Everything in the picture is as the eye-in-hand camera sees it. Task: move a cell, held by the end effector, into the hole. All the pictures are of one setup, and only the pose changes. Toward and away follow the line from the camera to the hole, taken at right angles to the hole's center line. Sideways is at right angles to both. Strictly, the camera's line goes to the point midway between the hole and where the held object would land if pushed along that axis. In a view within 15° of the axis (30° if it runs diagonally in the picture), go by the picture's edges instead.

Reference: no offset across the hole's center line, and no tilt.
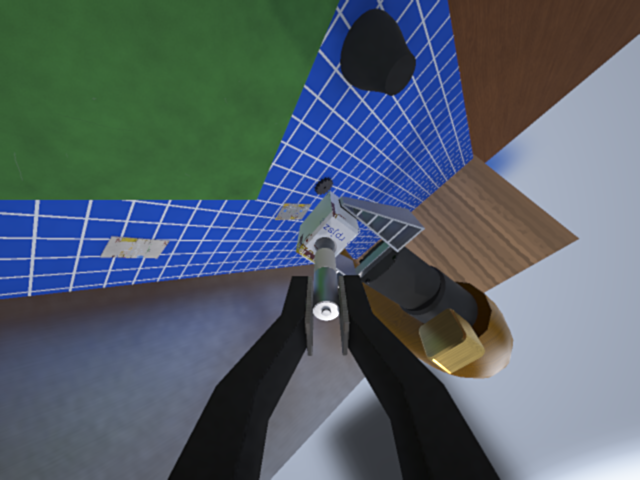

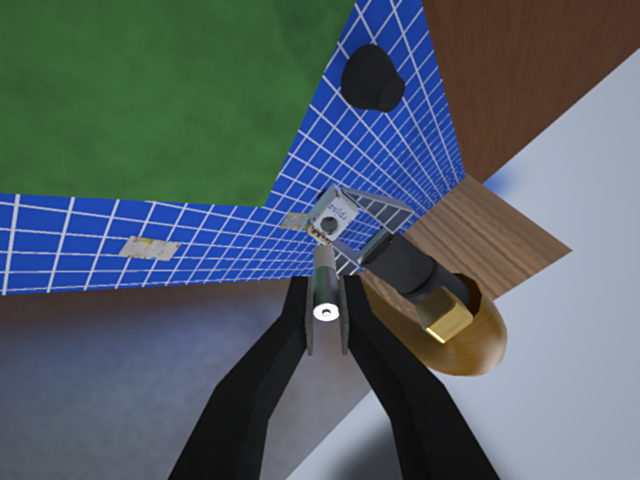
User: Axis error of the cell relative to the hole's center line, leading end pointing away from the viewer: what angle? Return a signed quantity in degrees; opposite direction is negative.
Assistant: -10.0

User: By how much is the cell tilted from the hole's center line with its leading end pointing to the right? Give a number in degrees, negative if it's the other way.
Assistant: -0.4

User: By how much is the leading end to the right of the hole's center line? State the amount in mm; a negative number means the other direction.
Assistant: -5.3
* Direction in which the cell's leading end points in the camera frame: [-0.01, -0.57, 0.82]
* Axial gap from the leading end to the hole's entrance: 45.4 mm

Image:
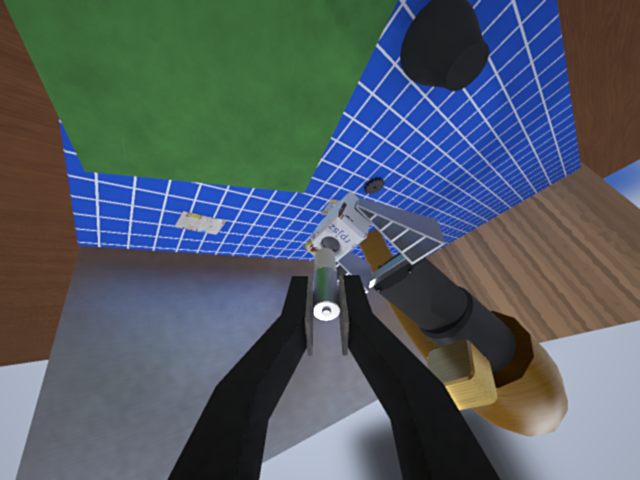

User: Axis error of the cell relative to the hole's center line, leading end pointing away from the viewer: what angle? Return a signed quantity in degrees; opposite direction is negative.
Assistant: 7.0

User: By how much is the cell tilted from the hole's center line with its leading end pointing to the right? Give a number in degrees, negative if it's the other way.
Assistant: -15.6
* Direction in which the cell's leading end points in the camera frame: [0.00, -0.51, 0.86]
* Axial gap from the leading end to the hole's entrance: 13.4 mm

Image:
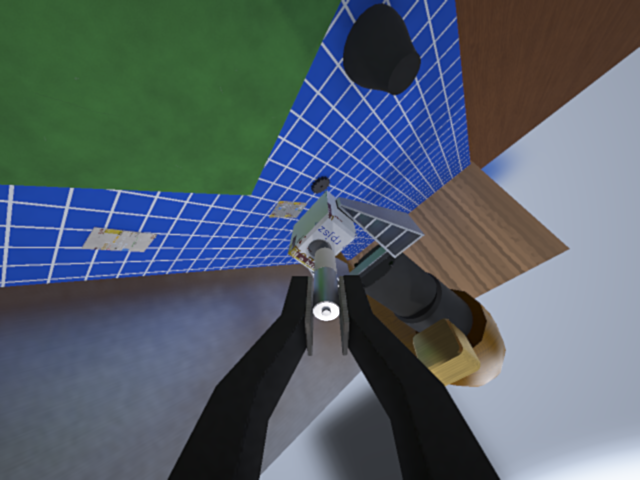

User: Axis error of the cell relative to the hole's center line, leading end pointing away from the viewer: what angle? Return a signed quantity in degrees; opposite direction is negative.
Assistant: 0.0

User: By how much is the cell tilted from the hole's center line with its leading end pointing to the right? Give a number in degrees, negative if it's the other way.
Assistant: 0.0

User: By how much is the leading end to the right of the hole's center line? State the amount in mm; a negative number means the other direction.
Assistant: 4.3
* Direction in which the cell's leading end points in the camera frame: [0.00, -0.51, 0.86]
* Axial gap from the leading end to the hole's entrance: 2.4 mm

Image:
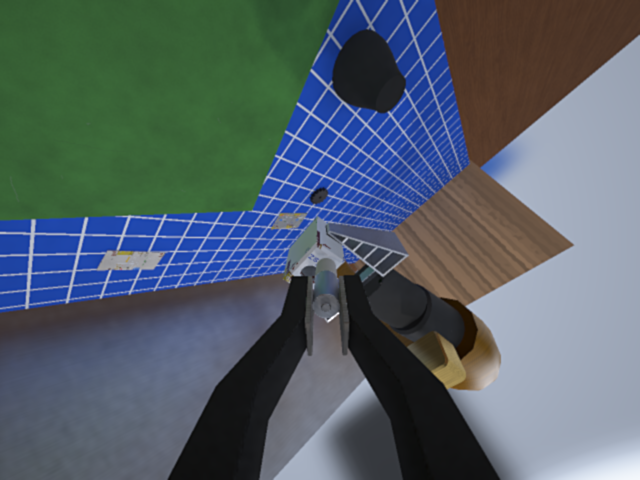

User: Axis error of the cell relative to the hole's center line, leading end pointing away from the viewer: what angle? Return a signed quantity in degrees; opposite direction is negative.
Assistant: 13.6

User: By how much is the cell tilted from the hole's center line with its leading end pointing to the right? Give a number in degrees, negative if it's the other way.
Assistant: 1.6

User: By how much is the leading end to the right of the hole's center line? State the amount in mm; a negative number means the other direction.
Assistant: 11.6
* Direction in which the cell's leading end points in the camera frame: [0.03, -0.29, 0.96]
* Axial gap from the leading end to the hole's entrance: 6.8 mm

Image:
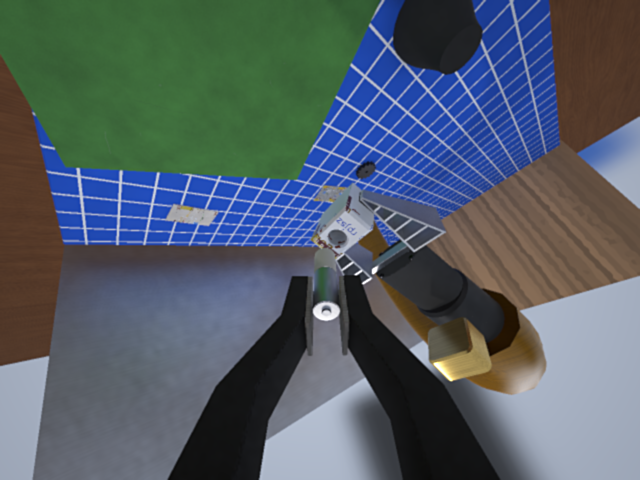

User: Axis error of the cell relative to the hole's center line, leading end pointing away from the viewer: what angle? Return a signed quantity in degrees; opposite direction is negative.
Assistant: 8.1

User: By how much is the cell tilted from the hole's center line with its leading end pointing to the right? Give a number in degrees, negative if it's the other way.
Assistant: -11.5

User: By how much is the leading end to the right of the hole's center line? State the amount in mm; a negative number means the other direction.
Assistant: -4.7
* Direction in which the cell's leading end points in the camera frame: [0.00, -0.51, 0.86]
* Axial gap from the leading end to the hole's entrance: 23.0 mm
